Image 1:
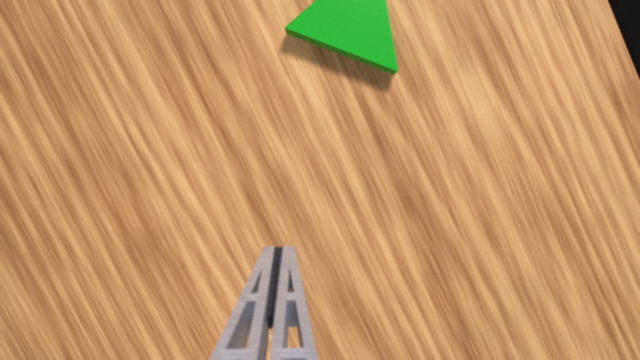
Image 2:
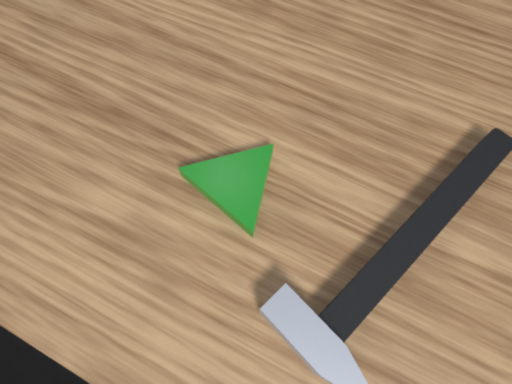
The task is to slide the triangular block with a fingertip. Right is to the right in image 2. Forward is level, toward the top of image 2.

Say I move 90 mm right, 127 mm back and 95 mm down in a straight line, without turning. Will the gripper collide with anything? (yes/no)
no
